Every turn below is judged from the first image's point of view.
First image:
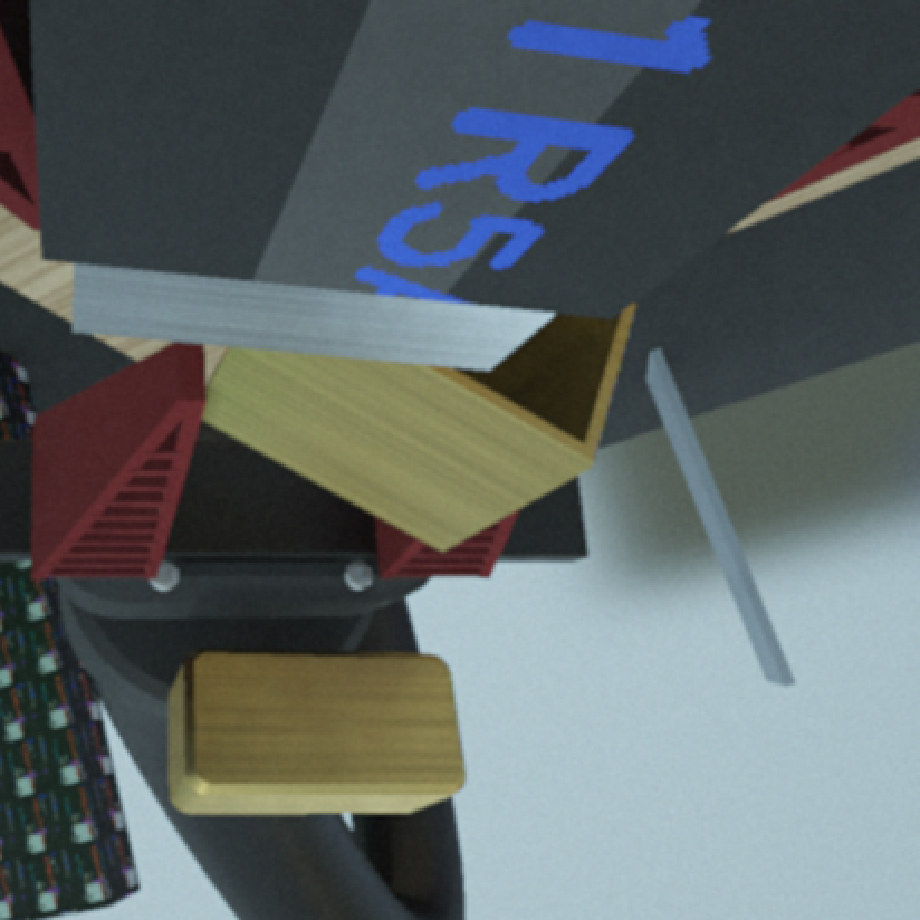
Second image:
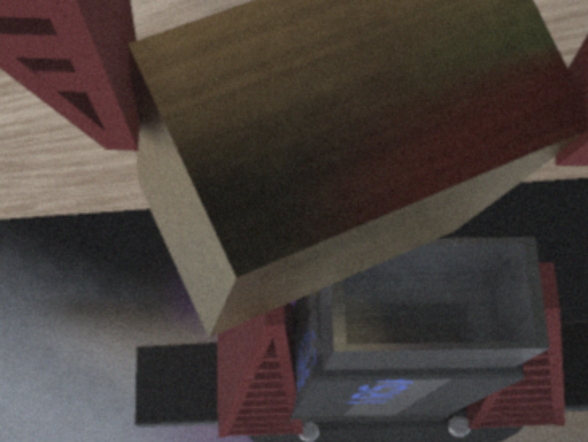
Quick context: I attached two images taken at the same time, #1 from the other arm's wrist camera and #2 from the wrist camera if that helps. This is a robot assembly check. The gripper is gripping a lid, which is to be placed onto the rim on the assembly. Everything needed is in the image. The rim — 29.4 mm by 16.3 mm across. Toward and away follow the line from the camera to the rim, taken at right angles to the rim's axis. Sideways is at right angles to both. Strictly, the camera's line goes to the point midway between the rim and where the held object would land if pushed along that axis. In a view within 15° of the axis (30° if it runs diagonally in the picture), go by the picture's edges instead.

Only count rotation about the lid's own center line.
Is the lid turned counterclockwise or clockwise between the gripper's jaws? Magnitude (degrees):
Clockwise, 27°
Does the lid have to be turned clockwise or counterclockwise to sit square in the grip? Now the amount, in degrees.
Counterclockwise, 27°
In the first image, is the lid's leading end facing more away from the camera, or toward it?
Toward
